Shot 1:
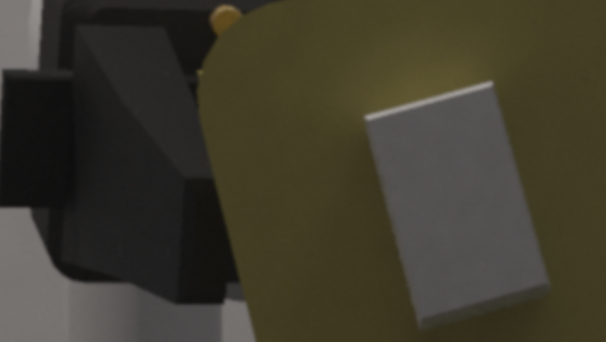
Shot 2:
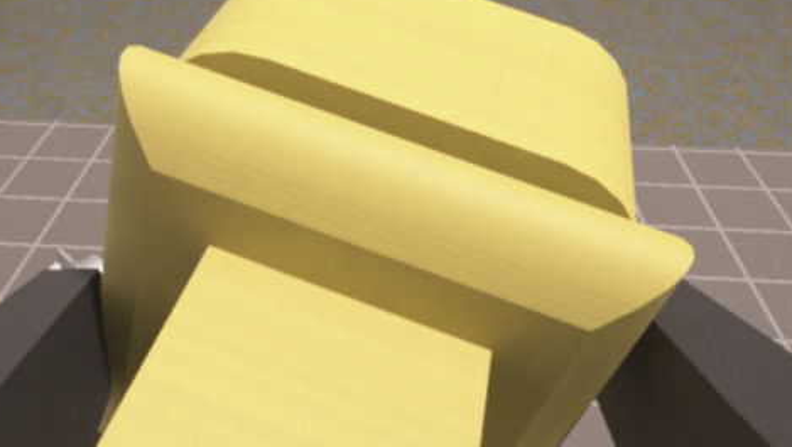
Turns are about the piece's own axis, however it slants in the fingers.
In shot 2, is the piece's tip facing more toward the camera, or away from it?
Away

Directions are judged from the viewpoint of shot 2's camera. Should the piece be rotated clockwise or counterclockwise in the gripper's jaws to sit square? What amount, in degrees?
14° counterclockwise

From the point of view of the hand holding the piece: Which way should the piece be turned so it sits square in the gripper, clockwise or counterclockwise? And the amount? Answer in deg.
14° counterclockwise
